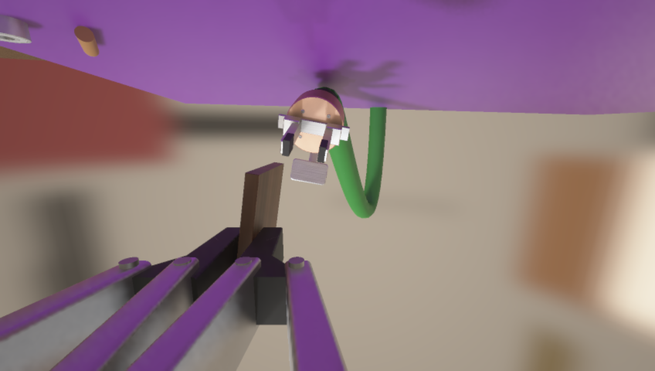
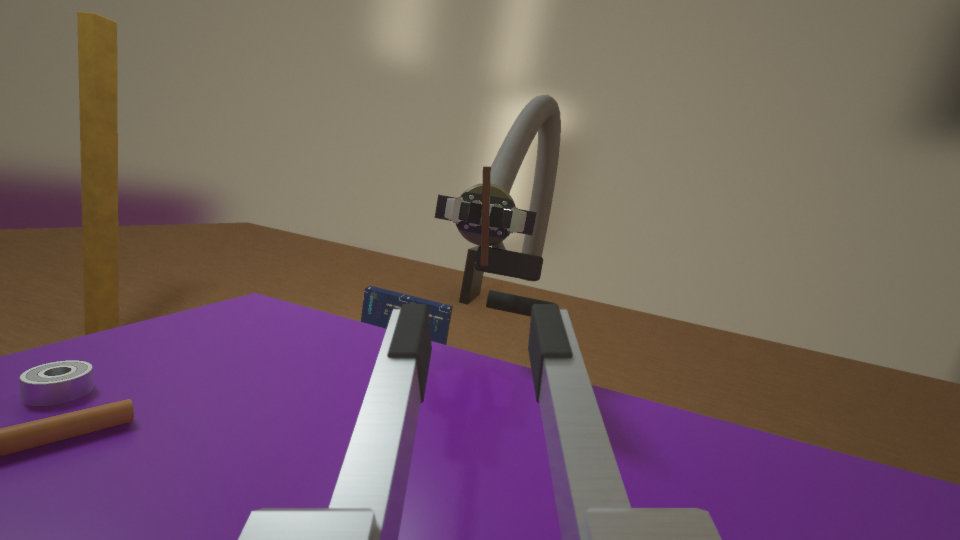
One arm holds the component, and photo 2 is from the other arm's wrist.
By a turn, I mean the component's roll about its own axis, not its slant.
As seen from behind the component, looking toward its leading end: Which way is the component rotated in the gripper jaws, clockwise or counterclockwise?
Clockwise
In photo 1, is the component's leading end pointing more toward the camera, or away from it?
Away
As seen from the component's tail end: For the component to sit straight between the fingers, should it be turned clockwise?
No
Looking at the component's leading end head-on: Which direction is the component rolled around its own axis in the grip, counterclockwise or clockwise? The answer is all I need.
Counterclockwise
